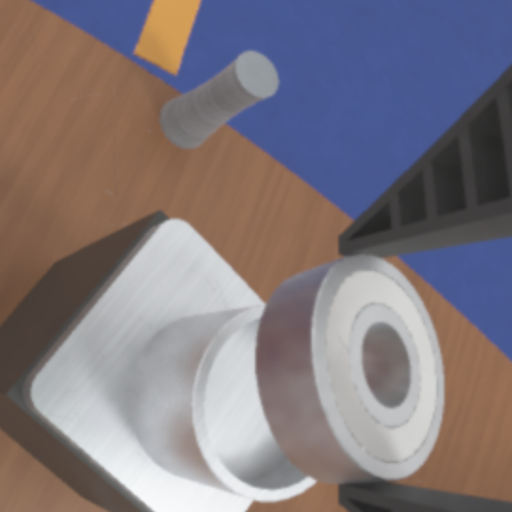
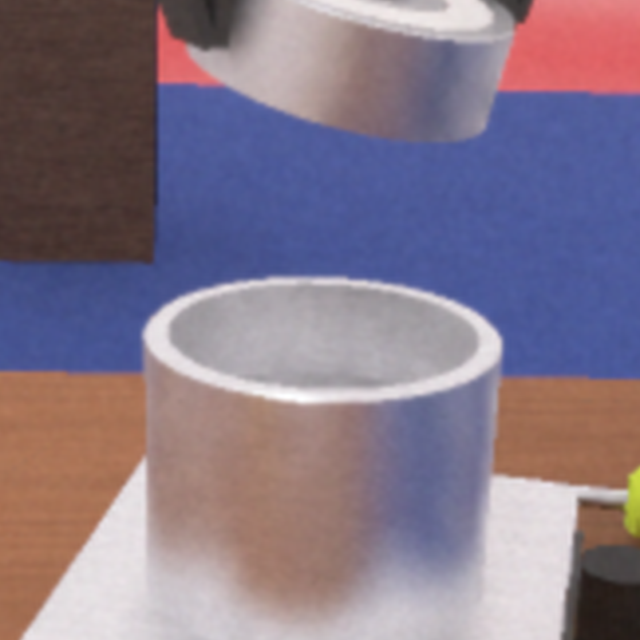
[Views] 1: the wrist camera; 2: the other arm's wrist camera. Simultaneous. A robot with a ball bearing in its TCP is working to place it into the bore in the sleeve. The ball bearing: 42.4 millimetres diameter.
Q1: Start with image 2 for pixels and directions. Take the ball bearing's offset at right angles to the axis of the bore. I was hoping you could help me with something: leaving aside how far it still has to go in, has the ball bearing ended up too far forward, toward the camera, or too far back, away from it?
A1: back

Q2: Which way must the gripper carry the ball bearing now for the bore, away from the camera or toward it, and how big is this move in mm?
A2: Toward the camera, 13 mm.

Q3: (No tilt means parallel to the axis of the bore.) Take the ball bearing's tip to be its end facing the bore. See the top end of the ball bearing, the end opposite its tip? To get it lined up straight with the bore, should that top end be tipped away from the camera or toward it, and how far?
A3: Away from the camera, 4 degrees.

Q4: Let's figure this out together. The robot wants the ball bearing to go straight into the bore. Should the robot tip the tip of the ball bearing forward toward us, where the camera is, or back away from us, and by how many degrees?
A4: Forward toward us, 4 degrees.

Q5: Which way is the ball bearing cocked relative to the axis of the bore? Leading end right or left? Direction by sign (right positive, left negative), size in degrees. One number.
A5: -13
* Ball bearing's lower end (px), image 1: (331, 376)
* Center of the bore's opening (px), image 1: (279, 403)
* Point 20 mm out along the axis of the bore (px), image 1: (331, 407)
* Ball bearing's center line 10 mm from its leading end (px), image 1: (370, 368)
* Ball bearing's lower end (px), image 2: (336, 80)
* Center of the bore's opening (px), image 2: (323, 332)
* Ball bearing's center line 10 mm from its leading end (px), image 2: (356, 9)
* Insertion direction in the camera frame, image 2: [-0.03, 0.92, 0.40]
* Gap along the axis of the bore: 32 mm
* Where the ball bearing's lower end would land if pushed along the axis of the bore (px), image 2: (328, 303)
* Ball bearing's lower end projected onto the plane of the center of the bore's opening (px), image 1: (244, 375)

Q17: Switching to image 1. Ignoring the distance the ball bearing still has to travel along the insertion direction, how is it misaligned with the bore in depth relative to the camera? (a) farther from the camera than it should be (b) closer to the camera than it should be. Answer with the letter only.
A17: b

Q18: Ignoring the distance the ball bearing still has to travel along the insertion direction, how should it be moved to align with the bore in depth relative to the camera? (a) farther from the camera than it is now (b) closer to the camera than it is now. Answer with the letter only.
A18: a
